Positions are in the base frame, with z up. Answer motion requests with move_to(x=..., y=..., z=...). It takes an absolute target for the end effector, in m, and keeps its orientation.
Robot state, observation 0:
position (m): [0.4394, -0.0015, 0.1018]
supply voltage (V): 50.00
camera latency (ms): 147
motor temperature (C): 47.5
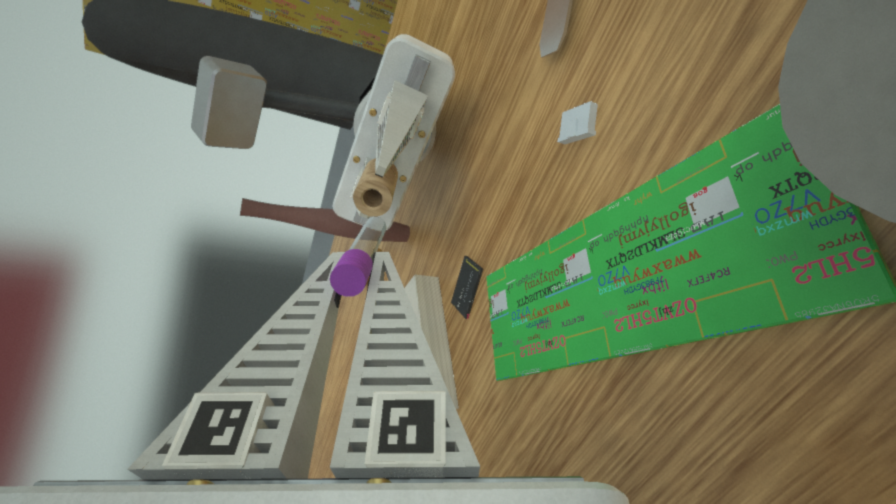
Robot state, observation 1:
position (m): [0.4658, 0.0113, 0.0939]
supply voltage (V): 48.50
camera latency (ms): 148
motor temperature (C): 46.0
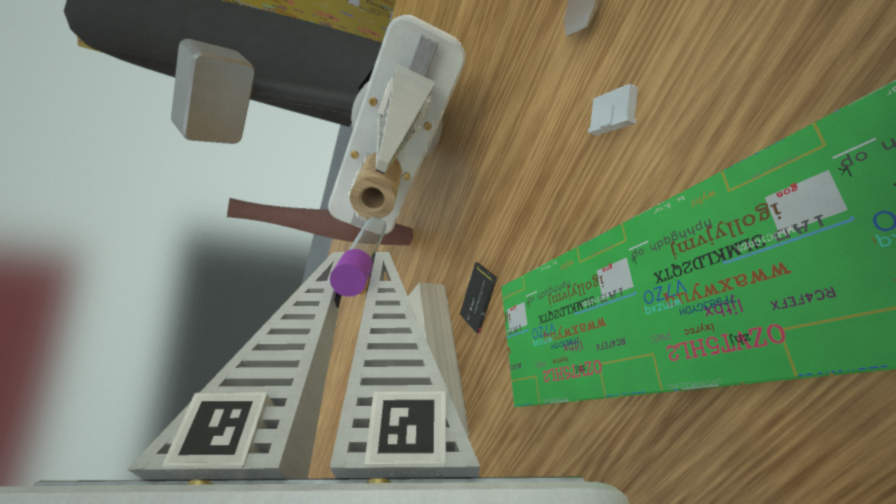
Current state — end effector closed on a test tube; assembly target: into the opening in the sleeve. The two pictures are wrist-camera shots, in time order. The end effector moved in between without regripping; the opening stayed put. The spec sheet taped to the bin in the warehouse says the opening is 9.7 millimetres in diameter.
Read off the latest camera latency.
148 ms

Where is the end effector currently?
[0.4658, 0.0113, 0.0939]

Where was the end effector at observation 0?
[0.4394, -0.0015, 0.1018]
